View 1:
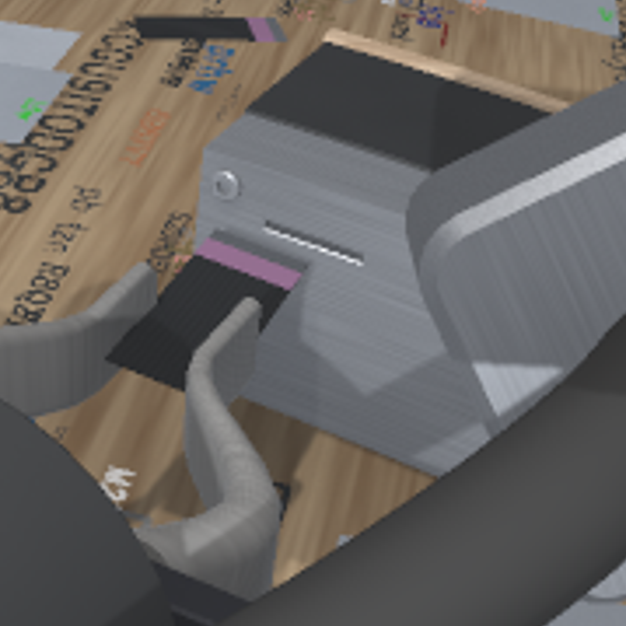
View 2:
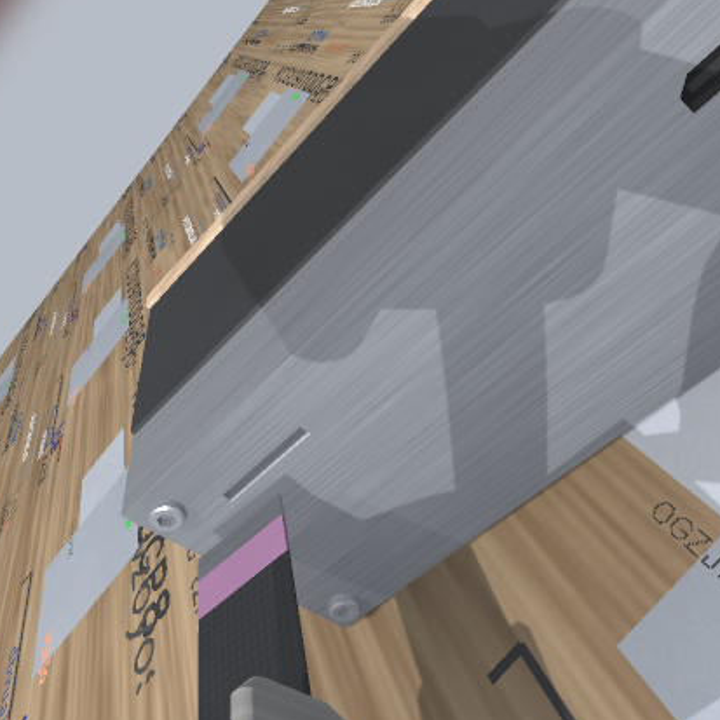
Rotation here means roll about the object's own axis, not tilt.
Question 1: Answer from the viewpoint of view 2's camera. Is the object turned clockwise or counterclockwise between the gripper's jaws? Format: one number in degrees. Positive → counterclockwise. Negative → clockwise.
-7
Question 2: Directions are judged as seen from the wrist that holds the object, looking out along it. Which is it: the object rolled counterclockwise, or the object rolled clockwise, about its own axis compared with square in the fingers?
Clockwise
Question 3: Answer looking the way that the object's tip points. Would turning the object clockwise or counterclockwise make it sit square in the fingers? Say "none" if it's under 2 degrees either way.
Counterclockwise
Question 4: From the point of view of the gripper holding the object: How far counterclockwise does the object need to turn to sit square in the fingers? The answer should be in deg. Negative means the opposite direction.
+7
